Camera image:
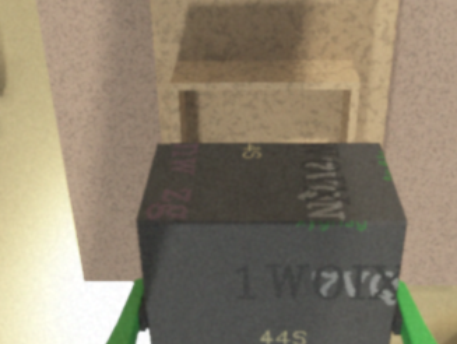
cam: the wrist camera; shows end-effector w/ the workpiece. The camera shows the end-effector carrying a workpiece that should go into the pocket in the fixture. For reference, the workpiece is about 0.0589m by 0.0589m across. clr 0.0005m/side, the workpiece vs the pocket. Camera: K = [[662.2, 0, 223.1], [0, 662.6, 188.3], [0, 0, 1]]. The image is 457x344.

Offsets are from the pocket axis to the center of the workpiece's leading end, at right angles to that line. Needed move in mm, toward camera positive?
-9.0 mm

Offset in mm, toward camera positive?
9.0 mm
